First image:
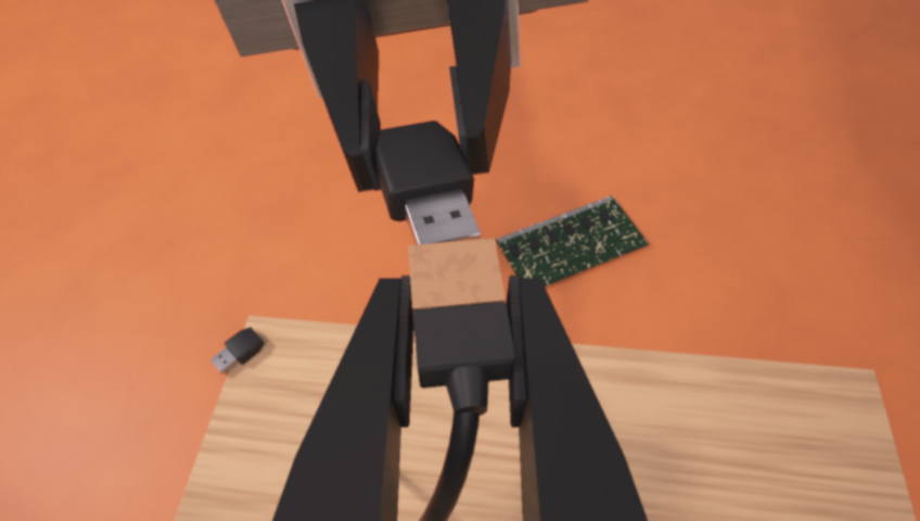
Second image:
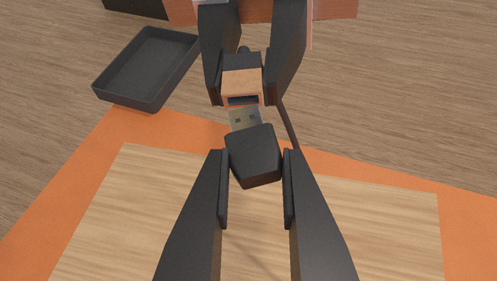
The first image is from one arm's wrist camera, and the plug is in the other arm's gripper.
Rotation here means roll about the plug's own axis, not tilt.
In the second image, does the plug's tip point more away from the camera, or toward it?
away

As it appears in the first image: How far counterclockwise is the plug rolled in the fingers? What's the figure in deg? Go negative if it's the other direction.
-10

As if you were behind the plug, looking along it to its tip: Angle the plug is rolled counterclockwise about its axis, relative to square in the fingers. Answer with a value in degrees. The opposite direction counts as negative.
10
